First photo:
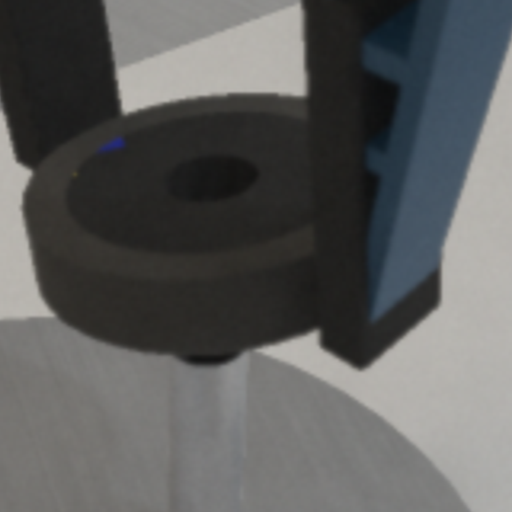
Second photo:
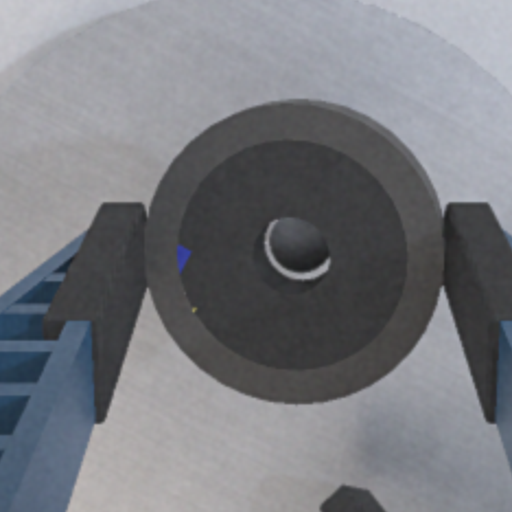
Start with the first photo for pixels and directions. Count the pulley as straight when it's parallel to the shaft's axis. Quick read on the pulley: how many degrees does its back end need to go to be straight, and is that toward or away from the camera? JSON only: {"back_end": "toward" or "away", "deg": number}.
{"back_end": "toward", "deg": 7}

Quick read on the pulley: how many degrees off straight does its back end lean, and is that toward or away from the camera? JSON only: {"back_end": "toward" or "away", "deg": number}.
{"back_end": "away", "deg": 7}

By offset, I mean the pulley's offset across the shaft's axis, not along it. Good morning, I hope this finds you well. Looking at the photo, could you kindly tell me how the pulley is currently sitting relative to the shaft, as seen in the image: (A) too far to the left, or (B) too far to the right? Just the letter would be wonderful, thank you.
B

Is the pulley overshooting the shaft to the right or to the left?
right

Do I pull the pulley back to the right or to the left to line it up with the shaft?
left

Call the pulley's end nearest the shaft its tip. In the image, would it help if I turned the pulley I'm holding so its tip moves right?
No

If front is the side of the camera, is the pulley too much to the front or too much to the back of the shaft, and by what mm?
Too much to the back, 1.4 mm.
